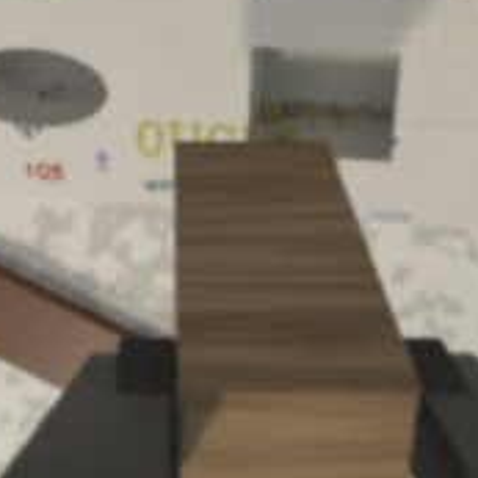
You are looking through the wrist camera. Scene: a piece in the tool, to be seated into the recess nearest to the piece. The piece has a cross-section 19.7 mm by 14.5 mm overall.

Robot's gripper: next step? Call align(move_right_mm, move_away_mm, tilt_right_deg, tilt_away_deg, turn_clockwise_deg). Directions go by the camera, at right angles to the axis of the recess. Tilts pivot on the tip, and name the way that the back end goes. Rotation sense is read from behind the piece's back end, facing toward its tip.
align(6.1, -7.4, -11, 3, 0)
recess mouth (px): (321, 105)
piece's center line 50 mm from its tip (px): (283, 390)
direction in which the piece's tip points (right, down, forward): [0.00, -0.46, 0.89]
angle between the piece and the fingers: 6.3°
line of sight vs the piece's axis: 21.8°
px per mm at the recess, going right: 7.0
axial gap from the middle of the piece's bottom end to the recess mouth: 21 mm
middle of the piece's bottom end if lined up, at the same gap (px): (309, 155)
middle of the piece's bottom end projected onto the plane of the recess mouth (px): (267, 139)
